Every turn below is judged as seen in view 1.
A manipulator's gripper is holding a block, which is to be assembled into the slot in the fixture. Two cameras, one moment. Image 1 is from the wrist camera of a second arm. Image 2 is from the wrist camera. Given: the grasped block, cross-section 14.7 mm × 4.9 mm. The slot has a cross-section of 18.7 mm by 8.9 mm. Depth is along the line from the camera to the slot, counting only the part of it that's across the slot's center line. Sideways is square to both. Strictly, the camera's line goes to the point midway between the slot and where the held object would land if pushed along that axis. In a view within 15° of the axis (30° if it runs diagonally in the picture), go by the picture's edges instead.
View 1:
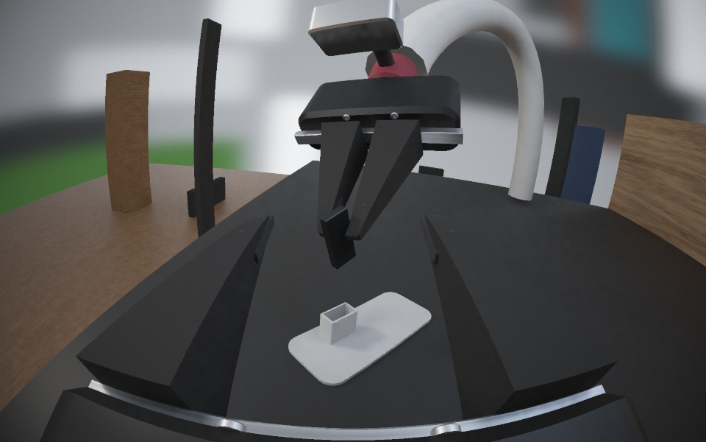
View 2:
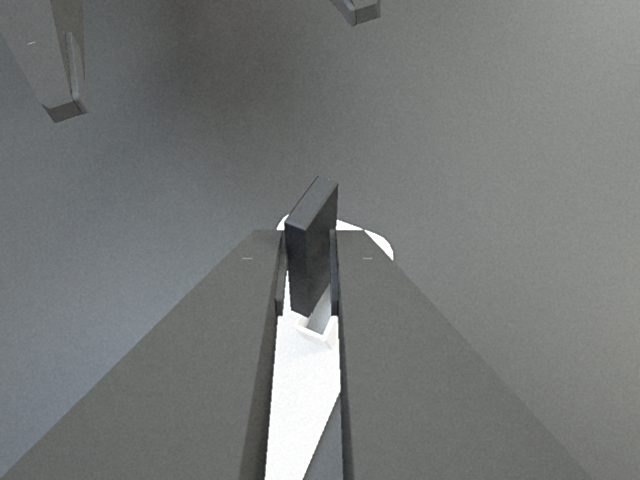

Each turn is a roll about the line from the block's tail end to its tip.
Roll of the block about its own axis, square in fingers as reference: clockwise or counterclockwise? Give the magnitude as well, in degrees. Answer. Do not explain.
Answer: 27 degrees clockwise
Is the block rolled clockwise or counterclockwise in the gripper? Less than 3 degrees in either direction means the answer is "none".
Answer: Clockwise
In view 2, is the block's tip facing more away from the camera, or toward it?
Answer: Away
